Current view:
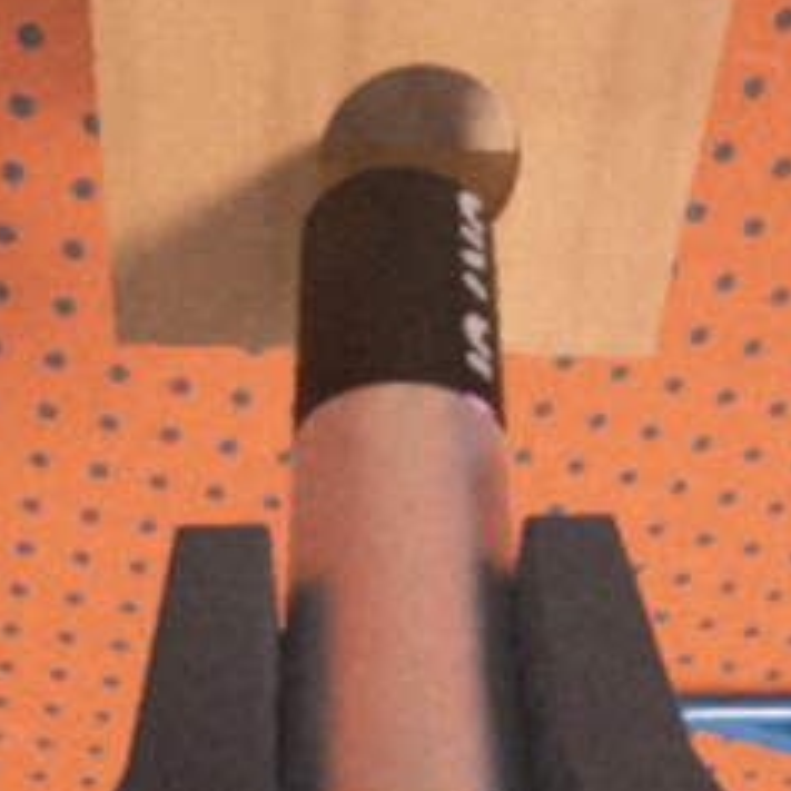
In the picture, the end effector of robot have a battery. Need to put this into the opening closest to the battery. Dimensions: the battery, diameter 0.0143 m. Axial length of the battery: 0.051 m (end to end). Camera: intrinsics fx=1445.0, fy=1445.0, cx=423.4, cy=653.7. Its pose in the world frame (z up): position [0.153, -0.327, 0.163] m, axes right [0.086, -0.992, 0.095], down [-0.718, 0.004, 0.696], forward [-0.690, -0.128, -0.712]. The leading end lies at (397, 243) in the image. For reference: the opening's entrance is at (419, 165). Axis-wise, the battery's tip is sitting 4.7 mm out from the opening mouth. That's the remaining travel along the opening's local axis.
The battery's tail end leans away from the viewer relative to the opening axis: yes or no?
yes

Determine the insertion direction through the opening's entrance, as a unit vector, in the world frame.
[0.00, 0.00, -1.00]

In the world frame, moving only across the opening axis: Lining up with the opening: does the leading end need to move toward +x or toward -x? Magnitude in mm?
+x, 3.8 mm

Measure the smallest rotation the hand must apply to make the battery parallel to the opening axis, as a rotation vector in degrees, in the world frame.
[3, 13, 0]

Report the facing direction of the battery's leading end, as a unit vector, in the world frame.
[0.22, -0.06, -0.97]

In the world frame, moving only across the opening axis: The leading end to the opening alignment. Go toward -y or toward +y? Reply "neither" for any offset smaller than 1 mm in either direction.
-y

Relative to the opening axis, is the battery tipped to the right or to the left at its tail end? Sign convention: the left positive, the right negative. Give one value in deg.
6

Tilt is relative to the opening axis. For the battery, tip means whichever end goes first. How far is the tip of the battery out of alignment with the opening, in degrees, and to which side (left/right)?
6 degrees, right

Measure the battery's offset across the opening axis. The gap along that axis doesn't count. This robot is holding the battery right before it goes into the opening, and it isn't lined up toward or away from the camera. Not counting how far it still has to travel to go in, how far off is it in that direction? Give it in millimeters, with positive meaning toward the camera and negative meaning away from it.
-3.3 mm

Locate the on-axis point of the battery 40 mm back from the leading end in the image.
(402, 710)

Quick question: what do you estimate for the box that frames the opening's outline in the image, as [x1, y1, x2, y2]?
[317, 64, 520, 257]

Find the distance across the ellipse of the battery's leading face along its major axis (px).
194 px

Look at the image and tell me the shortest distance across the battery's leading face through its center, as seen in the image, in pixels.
152 px

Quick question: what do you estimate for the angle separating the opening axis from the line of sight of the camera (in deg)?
26 degrees

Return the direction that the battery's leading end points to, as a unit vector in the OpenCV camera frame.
[-0.02, -0.84, 0.55]

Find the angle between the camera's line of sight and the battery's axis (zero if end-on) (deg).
41 degrees

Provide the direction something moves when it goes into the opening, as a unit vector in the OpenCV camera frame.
[-0.10, -0.70, 0.71]

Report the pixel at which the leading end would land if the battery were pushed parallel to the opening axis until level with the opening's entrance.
(392, 212)
